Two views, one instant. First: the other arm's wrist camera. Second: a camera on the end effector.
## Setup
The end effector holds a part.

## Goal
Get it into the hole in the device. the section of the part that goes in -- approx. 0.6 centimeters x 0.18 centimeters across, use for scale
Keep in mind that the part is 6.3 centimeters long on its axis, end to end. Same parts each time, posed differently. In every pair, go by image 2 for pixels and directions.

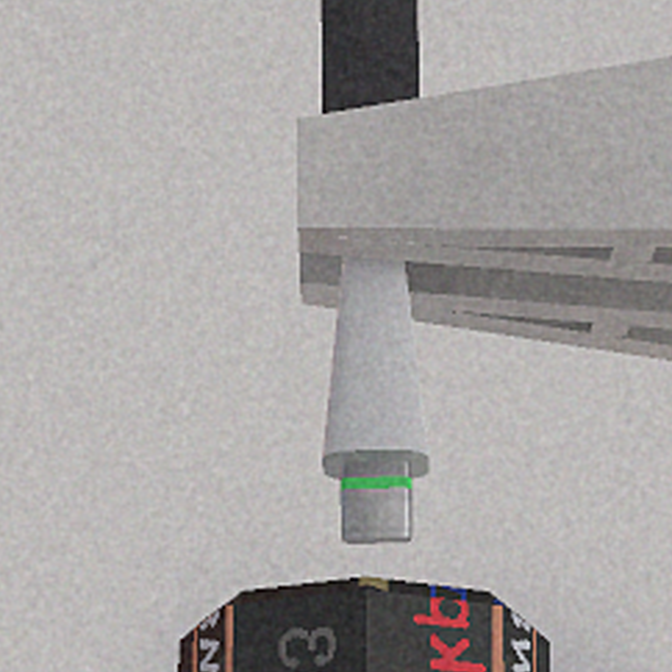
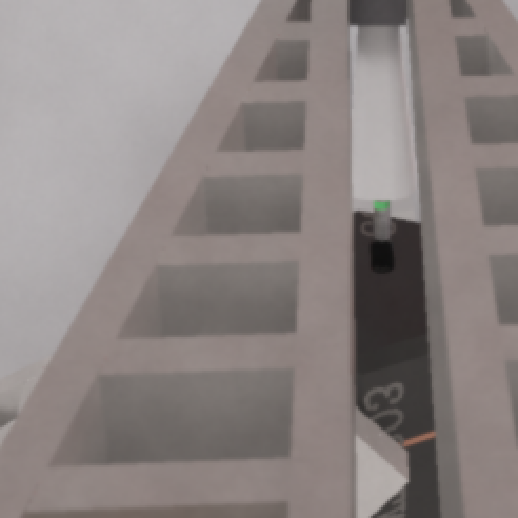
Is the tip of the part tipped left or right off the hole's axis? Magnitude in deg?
0 degrees
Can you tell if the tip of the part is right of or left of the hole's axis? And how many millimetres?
right, 0.1 mm

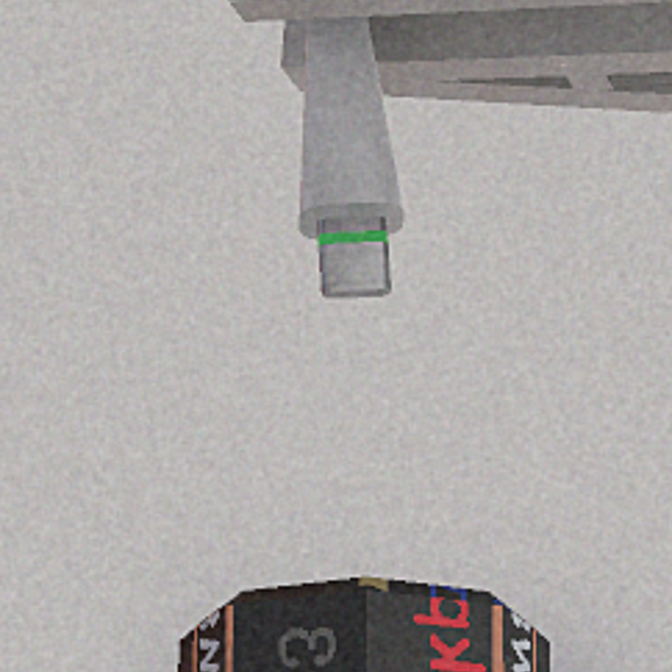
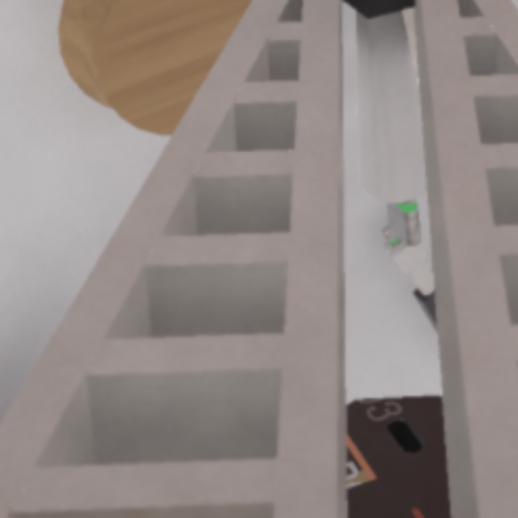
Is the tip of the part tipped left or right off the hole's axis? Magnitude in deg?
right, 4 degrees
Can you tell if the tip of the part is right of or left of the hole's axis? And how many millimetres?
right, 1.1 mm
